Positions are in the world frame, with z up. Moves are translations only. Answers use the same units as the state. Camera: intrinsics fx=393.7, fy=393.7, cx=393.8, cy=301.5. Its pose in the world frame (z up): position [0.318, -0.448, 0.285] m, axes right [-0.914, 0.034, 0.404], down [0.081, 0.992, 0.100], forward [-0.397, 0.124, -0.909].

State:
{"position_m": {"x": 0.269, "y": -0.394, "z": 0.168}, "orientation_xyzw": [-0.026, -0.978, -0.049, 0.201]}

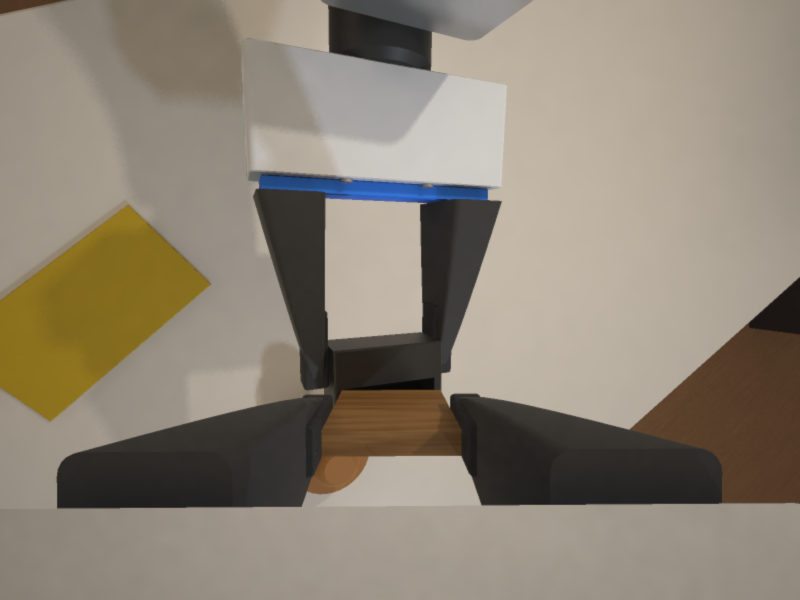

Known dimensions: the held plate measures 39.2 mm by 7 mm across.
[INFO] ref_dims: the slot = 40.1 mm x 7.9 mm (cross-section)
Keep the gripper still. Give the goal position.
{"x": 0.269, "y": -0.394, "z": 0.168}
